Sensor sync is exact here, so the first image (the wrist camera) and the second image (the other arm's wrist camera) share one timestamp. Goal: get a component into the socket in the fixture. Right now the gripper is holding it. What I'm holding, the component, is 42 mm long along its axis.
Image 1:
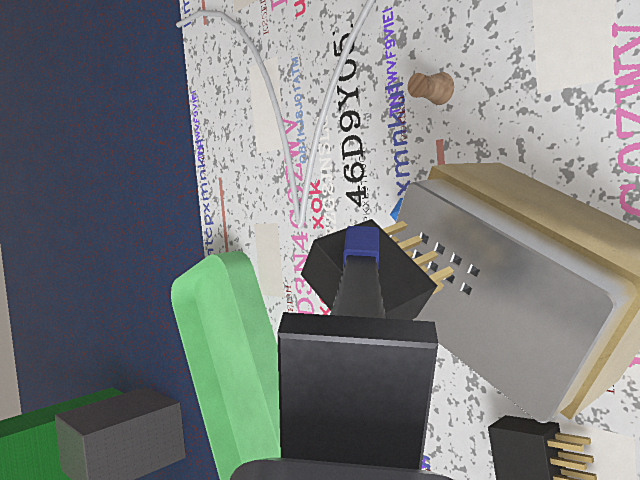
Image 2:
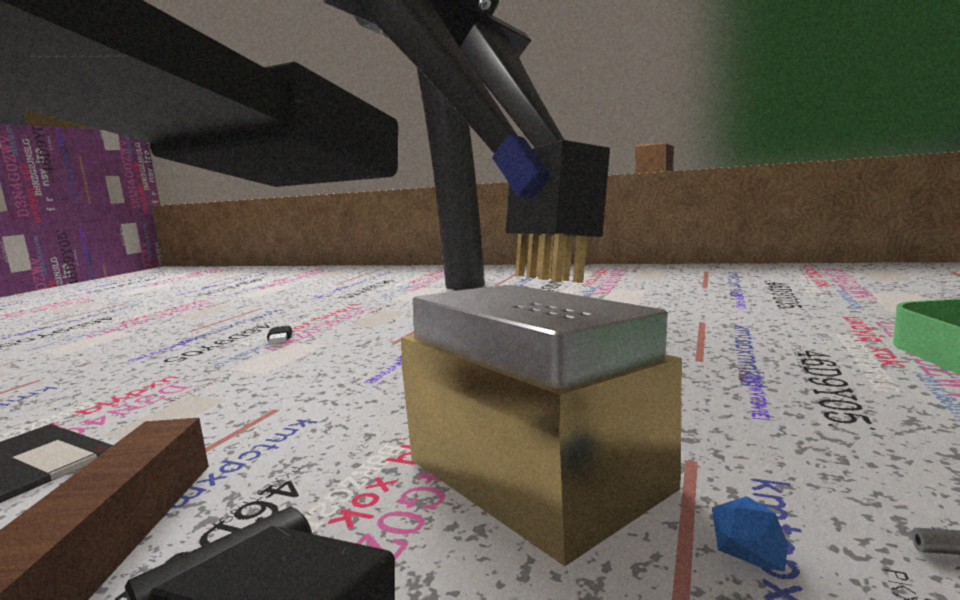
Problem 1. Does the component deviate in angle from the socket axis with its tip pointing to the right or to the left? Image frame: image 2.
left
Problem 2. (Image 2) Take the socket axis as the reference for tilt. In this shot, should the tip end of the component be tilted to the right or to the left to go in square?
It should be tilted to the right.
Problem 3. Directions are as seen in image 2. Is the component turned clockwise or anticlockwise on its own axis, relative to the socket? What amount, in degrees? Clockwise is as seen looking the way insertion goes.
clockwise, 13.7°
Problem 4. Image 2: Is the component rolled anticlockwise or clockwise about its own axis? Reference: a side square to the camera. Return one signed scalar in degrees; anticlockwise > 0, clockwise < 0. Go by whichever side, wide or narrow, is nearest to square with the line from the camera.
31.1
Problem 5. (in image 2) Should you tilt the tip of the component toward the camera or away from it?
away
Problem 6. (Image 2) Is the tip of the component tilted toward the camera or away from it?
toward
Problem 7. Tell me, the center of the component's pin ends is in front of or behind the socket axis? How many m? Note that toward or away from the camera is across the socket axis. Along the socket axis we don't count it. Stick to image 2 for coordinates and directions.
in front, 0.0056 m
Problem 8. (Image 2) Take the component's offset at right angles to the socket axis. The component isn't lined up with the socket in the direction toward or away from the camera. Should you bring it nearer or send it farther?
Farther
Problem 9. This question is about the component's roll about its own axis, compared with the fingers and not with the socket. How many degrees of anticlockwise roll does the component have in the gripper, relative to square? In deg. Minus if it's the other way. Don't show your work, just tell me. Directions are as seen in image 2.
-23.5
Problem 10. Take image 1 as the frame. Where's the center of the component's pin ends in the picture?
(422, 254)
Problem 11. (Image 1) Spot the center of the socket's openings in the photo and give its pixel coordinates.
(444, 263)
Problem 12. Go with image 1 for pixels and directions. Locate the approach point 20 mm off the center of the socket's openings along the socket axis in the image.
(410, 275)
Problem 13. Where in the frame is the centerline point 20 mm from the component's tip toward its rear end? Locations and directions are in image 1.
(384, 272)
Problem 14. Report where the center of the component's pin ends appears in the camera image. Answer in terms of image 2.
(547, 279)
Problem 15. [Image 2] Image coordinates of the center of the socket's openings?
(549, 310)
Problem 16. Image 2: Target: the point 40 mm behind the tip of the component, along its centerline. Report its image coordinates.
(557, 156)
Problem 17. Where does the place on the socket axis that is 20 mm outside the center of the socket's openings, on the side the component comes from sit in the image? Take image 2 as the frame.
(550, 252)
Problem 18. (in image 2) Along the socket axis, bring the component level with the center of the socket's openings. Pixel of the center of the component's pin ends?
(547, 313)
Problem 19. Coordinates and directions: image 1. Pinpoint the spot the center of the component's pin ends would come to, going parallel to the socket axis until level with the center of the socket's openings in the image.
(441, 249)
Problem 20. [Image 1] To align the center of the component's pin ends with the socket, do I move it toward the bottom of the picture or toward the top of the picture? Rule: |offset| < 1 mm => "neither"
down
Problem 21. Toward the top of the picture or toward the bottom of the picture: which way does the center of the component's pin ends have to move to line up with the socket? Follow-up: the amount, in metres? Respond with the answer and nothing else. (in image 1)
down, 0.0056 m
